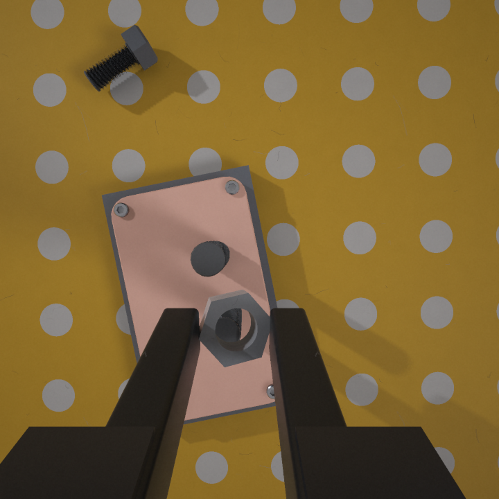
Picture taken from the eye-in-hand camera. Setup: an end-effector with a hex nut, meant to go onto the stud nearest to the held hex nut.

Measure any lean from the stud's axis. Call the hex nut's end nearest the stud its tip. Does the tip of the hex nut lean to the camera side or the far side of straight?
It leans to the far side, by 5°.
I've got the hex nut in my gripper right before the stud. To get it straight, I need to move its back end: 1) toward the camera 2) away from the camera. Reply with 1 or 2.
2
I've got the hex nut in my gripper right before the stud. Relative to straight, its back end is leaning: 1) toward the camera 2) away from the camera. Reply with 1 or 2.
1
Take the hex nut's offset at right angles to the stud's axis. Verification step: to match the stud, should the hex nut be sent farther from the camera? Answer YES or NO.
YES
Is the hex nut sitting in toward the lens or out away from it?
in
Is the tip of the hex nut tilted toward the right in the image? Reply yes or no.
no
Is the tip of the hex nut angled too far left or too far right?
Too far left
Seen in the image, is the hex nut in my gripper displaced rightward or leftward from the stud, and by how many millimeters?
Rightward, 2.0 mm
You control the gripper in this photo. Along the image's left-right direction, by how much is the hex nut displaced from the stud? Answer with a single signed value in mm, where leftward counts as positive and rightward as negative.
-2.0 mm
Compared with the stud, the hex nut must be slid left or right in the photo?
Left
